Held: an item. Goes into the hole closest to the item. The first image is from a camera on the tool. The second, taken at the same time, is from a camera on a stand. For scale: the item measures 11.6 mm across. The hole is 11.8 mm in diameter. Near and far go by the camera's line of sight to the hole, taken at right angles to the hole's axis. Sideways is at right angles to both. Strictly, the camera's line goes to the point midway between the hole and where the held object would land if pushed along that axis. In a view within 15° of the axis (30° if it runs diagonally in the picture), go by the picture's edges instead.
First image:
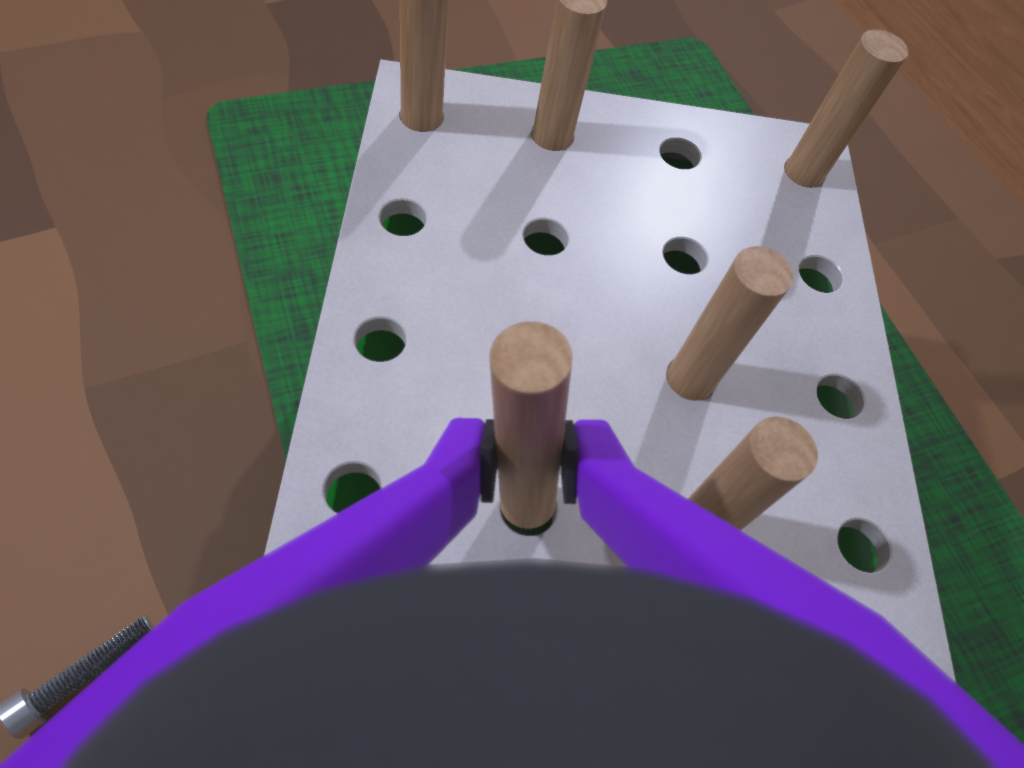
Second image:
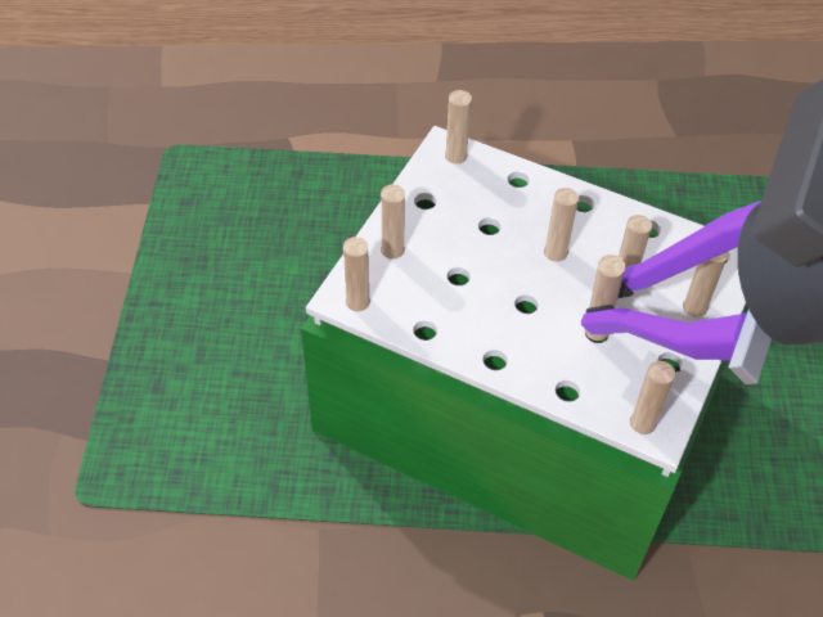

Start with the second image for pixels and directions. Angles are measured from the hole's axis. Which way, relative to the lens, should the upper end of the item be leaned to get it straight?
Away from the lens
